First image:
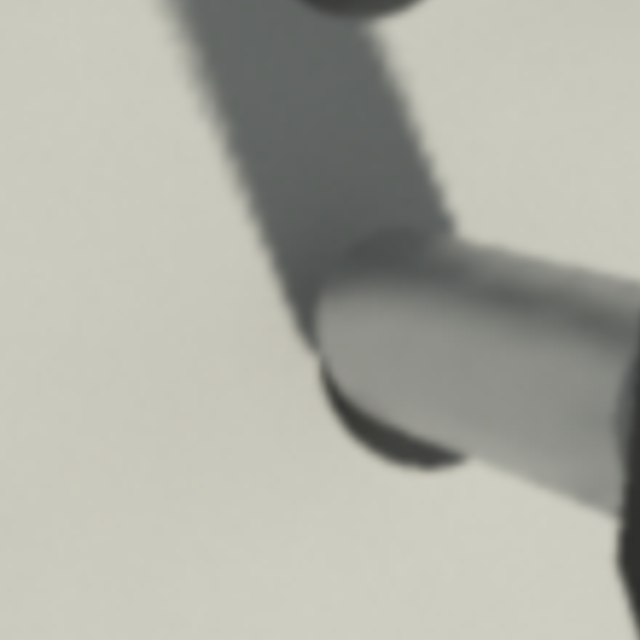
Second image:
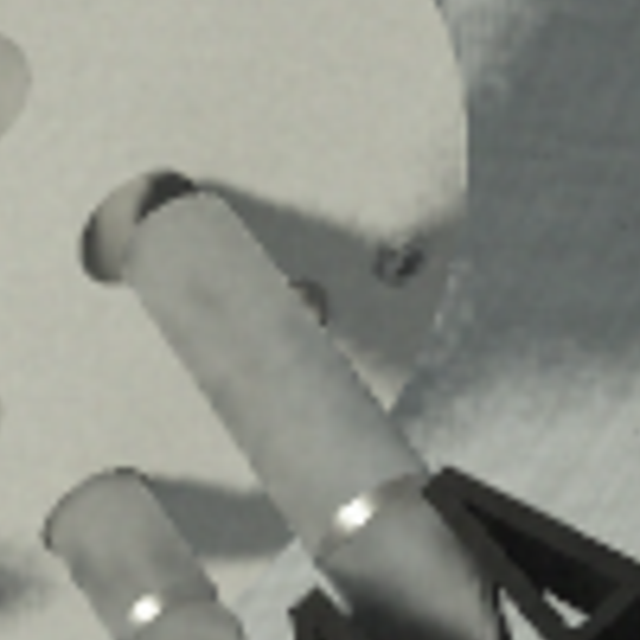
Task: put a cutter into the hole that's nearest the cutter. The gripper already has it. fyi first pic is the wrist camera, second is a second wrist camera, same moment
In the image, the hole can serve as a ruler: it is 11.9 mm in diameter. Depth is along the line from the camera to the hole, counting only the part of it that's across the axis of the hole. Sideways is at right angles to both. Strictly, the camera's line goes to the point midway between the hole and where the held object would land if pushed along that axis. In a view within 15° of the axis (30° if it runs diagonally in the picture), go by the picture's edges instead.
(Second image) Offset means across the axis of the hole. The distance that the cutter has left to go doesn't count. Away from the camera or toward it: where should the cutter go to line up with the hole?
Toward it
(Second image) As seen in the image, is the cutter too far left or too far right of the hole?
Too far right
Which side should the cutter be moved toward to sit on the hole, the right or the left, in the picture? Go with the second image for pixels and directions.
left
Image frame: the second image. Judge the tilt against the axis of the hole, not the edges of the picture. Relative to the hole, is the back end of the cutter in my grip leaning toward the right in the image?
No
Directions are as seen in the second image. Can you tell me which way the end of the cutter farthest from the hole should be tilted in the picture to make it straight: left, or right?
Right
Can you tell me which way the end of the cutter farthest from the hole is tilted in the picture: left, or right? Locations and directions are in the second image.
Left
